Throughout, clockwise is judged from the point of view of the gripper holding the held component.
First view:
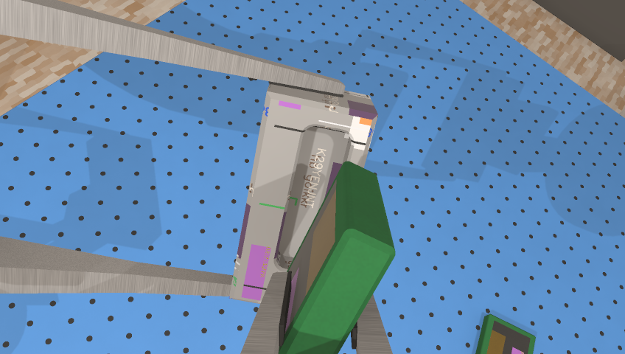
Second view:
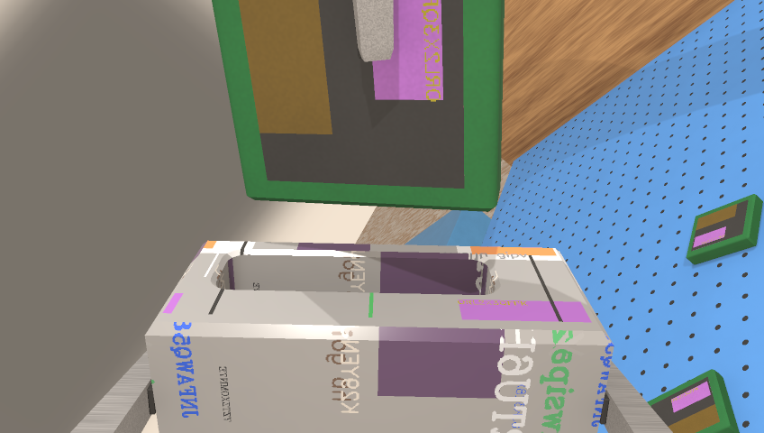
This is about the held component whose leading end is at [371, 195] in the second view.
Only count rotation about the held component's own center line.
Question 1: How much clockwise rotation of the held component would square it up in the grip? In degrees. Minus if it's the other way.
-24

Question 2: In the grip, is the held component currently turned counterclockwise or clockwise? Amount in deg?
24 degrees clockwise
